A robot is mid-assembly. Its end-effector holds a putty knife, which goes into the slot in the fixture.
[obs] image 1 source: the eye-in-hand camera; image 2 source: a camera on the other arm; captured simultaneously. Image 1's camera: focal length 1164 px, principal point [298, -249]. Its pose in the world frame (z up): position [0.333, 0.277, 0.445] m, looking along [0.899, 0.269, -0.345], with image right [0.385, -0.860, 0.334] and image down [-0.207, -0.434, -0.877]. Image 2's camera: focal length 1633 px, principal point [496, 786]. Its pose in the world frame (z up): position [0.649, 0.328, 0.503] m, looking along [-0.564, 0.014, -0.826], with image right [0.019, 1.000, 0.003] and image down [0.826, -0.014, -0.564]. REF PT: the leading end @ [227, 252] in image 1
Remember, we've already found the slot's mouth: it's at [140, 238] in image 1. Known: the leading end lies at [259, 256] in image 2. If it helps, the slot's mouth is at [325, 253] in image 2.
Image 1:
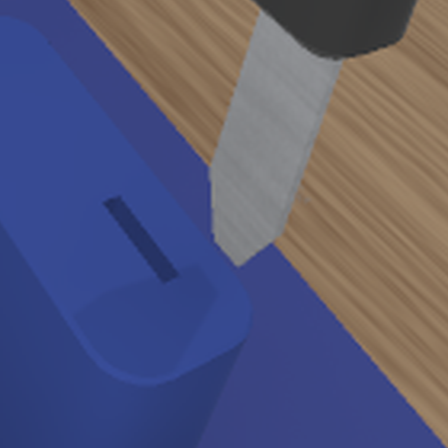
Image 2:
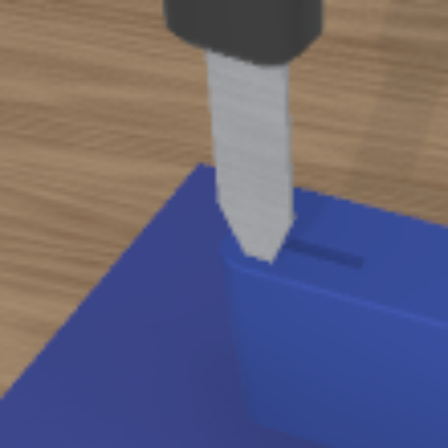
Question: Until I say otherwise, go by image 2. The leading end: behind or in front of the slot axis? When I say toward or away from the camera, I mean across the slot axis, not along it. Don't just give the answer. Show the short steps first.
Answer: Image 2: leading end at [259, 256], slot at [325, 253]
Image 1: leading end at [227, 252], slot at [140, 238]
Let g be the gap along the axis, d the offset away from image 2's camera, and s the offset to the right in image 2
s ≈ -10.1 mm
In image 2 it looks 0.2 mm out along the axis: 0.79 g + 0.61 d + 0.01 s = 0.2
In image 1 it looks 2.1 mm out along the axis: 0.72 g - 0.69 d + 0.09 s = 2.1
Solving: g = 2.1 mm, d = -2.2 mm
Answer: in front

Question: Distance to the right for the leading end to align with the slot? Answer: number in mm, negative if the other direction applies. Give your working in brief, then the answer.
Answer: Leading end at [259, 256], slot at [325, 253]
Gap along the axis ≈ 2.1 mm
Pushed straight in, it lands at [260, 268]
Its miss has a component of 65.6 px to the left
Scale that way ≈ 6.53 px/mm
Offset = 65.6 / 6.53 = 10.0 mm
Answer: 10.0

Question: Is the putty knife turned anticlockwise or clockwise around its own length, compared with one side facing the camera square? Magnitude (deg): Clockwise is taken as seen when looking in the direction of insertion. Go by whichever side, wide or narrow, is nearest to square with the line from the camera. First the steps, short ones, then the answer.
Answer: Across its leading end, its midline runs from [245, 252] to [272, 261]
Square to the camera, that would run from [244, 257] to [274, 256]
So it's rolled about 29° clockwise
Answer: 29° clockwise

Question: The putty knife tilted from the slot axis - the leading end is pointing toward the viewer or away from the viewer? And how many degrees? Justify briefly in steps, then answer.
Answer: If it were straight, the putty knife would be seen about 53° from end-on
It's seen about 53° from end-on
Its rear end leans 53 - 53 = 0°
Answer: 0°

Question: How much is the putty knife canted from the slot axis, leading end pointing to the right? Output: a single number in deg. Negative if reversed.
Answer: -4

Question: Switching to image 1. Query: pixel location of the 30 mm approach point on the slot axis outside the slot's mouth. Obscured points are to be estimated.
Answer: [218, 38]

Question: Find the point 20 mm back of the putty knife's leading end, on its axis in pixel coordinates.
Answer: [272, 119]

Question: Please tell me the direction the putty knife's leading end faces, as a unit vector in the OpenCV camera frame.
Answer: [-0.27, 0.90, 0.35]

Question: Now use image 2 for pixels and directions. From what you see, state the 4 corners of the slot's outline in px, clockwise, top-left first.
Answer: [290, 238], [367, 258], [359, 268], [283, 247]

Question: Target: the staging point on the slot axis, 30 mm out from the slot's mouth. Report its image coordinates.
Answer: [307, 73]

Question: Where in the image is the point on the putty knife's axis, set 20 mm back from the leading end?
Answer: [251, 138]

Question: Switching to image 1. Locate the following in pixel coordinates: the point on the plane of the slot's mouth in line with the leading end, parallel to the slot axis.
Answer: [222, 265]

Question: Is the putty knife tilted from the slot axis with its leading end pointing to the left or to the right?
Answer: right
